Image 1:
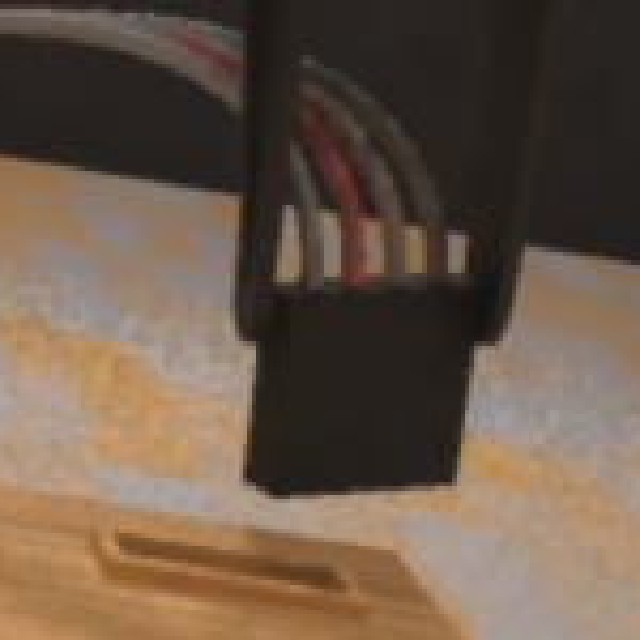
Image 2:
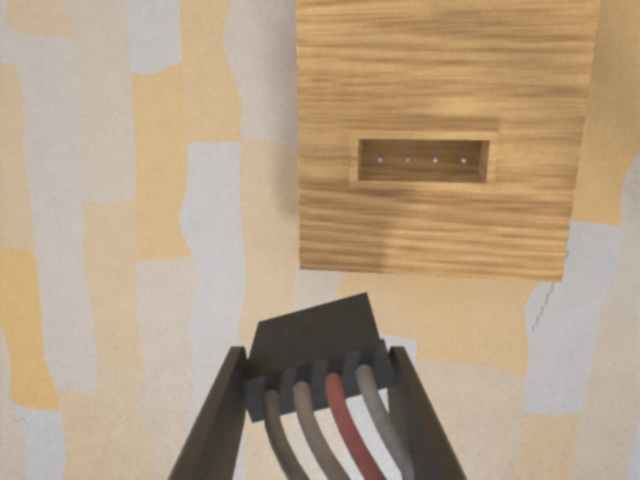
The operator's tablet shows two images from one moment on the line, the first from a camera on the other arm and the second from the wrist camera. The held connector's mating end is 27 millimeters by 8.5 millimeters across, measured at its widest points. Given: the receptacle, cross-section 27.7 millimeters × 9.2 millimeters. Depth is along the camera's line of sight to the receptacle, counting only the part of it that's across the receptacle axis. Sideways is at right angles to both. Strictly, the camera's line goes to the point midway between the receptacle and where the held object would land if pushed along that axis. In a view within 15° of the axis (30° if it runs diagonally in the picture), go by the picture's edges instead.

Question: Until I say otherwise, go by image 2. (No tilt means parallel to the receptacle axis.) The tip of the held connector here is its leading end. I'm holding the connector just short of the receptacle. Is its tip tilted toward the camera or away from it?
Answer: Away from the camera.

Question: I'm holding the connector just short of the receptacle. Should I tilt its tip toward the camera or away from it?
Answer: Toward the camera.

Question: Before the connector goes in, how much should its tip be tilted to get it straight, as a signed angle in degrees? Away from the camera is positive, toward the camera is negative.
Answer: -2°

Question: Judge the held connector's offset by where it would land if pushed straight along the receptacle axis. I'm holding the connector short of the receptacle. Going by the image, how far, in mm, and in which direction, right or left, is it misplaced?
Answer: 14.9 mm, left

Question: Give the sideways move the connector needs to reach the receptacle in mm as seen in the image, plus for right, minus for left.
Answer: +14.9 mm

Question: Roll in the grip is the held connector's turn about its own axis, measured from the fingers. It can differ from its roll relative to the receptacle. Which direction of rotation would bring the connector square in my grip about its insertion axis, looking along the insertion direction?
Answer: Clockwise

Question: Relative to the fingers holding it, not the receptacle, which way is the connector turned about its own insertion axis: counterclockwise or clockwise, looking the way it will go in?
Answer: Counterclockwise

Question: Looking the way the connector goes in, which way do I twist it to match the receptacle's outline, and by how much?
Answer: Clockwise, 17°

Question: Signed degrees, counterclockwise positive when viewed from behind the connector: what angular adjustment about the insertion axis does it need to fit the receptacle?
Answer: -17

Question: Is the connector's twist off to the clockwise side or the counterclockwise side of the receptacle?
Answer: counterclockwise

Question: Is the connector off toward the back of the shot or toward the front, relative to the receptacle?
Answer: Toward the back

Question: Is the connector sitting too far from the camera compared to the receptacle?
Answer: Yes

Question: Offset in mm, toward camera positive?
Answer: -42.2 mm

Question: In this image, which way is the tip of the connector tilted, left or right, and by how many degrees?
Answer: Left, 9 degrees
